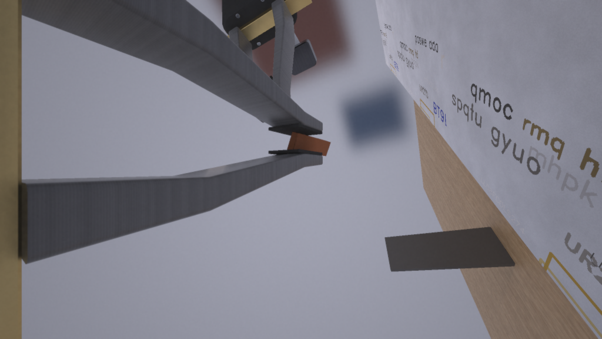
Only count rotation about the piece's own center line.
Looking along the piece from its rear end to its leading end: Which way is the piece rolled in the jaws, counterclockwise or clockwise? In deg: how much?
Clockwise, 21°
